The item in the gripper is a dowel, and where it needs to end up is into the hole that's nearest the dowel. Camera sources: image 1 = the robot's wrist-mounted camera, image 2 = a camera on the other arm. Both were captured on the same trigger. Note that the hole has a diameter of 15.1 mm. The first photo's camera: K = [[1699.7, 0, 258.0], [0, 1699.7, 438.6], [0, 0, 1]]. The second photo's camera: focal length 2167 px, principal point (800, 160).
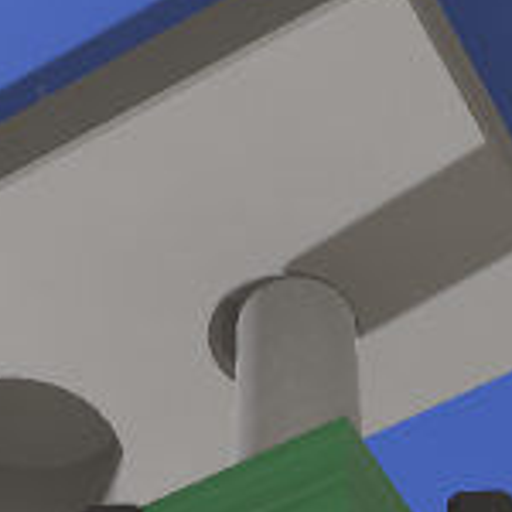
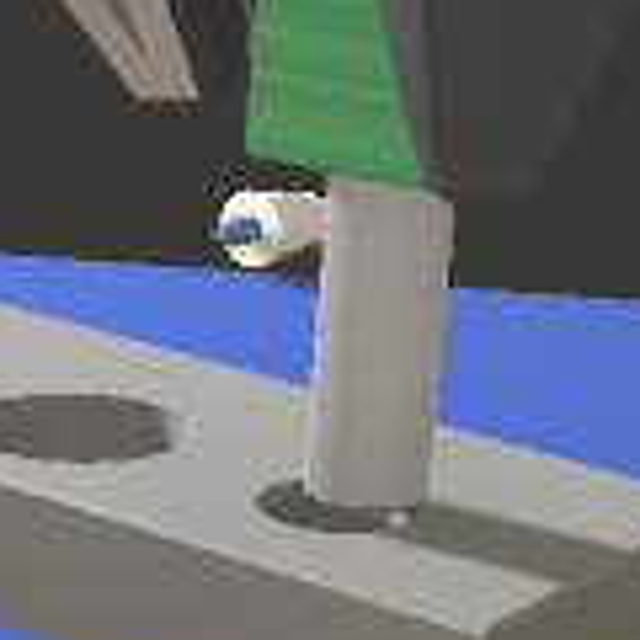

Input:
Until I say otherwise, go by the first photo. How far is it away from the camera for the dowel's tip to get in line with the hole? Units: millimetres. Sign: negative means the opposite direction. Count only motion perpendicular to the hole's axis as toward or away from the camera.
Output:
2.5

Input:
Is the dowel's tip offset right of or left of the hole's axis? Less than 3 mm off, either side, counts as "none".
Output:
none

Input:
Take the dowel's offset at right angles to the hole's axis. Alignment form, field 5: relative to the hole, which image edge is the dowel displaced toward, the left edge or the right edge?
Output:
Right edge
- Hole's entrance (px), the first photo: (284, 335)
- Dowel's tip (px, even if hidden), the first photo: (296, 322)
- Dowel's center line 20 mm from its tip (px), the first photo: (297, 429)
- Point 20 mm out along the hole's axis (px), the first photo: (287, 442)
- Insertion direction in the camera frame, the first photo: [-0.01, -0.61, 0.79]
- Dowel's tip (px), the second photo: (365, 496)
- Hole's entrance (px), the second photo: (337, 504)
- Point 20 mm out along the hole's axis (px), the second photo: (353, 327)
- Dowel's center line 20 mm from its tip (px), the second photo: (380, 318)
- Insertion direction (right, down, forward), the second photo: [-0.12, 0.98, 0.17]
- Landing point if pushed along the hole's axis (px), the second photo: (364, 506)
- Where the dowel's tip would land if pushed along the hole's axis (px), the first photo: (296, 317)

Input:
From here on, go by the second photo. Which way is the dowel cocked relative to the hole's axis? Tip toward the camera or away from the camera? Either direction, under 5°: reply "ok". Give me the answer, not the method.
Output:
ok
